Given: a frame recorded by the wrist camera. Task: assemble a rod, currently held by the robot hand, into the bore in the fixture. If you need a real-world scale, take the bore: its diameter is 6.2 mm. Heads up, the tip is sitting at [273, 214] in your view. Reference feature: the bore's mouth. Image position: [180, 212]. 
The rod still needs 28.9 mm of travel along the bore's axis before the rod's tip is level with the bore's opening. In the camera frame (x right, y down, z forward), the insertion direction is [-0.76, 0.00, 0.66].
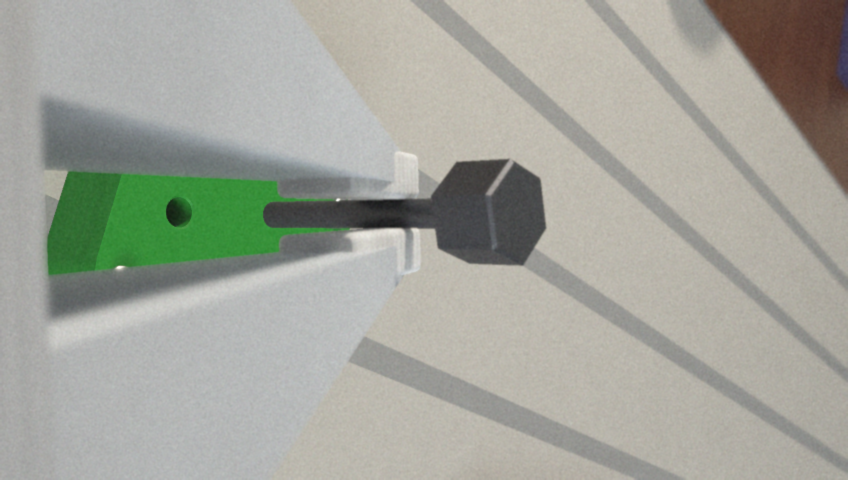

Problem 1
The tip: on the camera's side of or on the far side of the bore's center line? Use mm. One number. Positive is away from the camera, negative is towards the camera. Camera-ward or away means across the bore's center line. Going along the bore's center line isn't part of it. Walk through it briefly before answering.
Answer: Tip at [273, 214], bore at [180, 212]
Gap along the axis ≈ 28.9 mm
Pushed straight in, it lands at [179, 217]
Its miss has a component of 0.4 px towards the camera
Scale that way ≈ 4.22 px/mm
Offset = 0.4 / 4.22 = 0.1 mm
Final answer: -0.1
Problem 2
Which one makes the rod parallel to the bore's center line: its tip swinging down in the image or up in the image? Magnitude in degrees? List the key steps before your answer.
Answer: Tip at [273, 214]
50 mm back along its center line: [495, 212]
If it were straight, that would be at [494, 208]
The difference has a component of 4.4 px down in the image
At about 6.81 px/mm, that's 4.4 / 6.81 = 0.6 mm
Its back end leans asin(0.6 / 50) = 1° that way, so its tip points up in the image
Final answer: Down, 1 degree
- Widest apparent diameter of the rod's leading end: 26 px
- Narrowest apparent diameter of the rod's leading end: 20 px
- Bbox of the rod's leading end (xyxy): [262, 201, 283, 227]
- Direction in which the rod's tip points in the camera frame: [-0.76, -0.01, 0.65]
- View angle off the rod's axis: 40 degrees
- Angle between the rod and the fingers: 62 degrees
